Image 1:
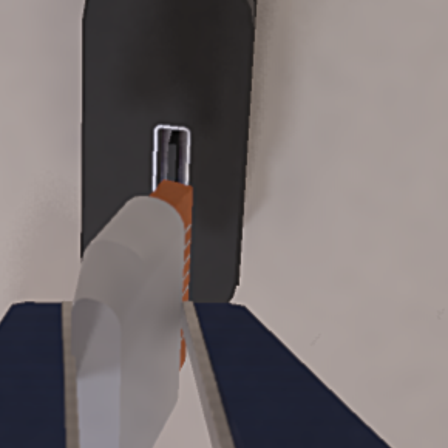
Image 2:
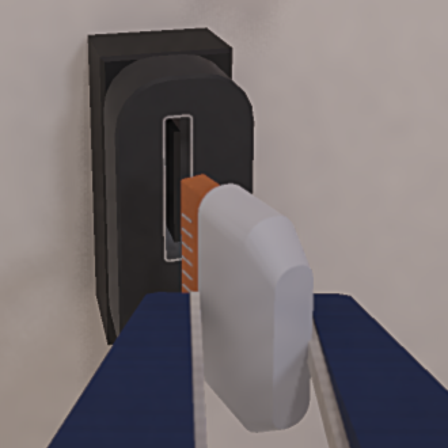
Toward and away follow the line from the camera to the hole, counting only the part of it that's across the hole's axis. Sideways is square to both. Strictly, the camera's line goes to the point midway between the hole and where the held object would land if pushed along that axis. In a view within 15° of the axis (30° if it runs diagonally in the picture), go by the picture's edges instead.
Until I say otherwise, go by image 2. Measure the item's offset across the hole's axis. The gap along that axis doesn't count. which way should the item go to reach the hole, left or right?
right
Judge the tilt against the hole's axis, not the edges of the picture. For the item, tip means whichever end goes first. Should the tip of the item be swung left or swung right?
It should be swung right.
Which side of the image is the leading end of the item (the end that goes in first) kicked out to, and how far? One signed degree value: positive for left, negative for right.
14°
